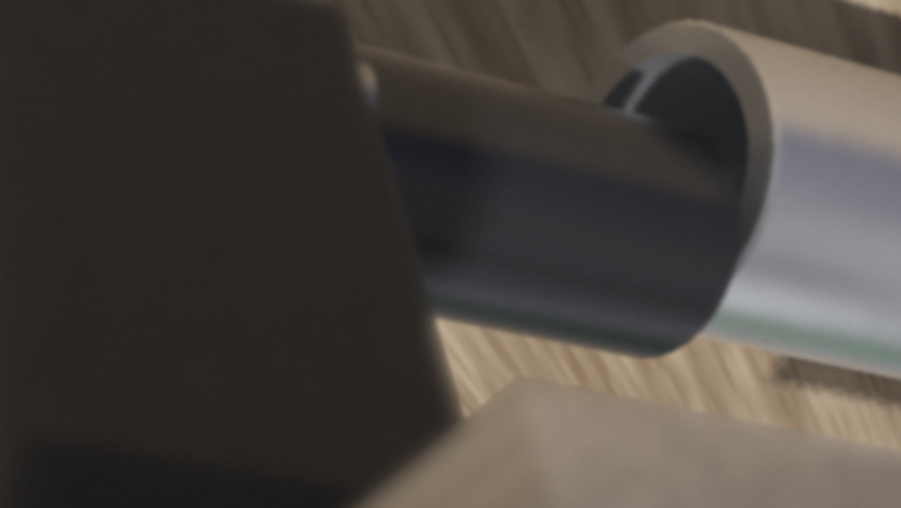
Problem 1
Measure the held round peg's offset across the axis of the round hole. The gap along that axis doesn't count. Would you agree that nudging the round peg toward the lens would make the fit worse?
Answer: Yes

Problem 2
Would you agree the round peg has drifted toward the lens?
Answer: Yes

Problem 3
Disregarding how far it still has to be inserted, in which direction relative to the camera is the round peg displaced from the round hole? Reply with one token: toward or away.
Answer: toward

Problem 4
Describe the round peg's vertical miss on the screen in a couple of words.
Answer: Too far down

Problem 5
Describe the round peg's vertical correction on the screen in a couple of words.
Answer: Move it up

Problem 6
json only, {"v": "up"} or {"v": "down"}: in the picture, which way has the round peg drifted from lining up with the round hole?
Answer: {"v": "down"}
